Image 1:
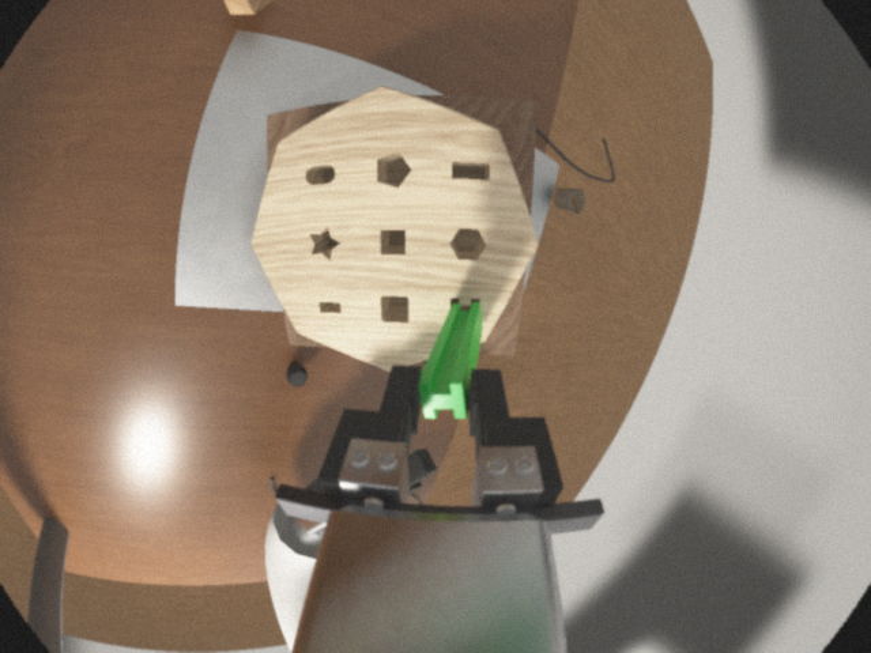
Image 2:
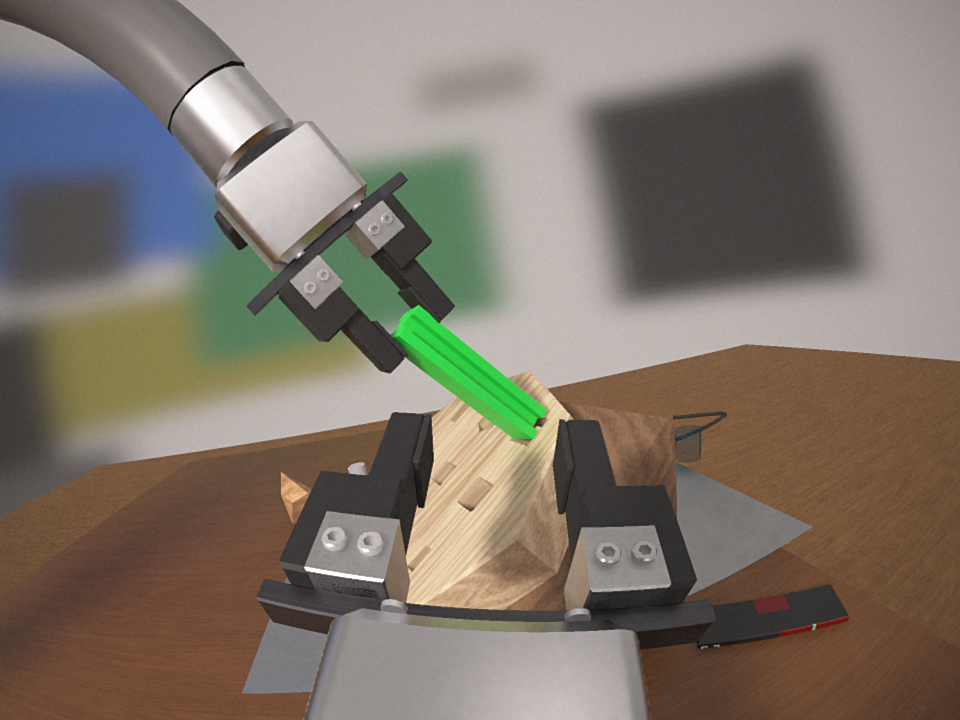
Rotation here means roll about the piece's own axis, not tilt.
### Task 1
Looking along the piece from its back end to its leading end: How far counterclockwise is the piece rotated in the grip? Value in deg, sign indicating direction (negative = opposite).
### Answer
+10
